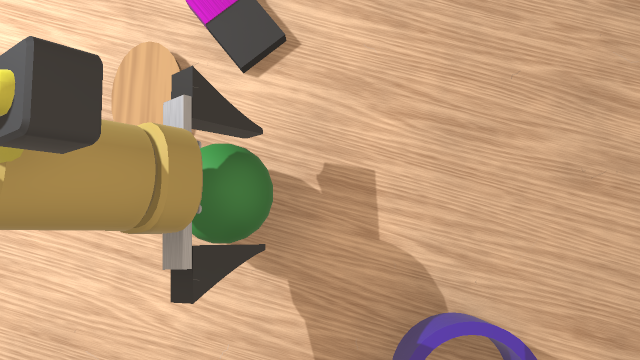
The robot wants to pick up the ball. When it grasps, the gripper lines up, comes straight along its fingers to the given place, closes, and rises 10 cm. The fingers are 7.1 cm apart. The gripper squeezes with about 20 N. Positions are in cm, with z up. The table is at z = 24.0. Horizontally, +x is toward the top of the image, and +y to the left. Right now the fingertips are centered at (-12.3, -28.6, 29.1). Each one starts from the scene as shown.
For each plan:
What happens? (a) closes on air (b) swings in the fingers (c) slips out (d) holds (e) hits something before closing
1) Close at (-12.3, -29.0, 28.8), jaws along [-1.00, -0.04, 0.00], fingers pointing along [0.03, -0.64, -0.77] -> c
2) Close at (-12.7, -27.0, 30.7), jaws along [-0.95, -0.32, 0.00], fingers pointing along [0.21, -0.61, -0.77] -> c
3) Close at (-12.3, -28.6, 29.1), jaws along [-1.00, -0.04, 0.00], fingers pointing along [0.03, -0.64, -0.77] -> c
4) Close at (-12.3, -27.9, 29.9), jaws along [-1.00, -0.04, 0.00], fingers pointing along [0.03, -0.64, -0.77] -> c
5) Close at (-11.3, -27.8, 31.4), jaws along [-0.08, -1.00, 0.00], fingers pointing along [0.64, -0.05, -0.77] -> a
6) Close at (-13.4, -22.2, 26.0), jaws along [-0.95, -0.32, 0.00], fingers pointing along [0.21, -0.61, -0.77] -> a
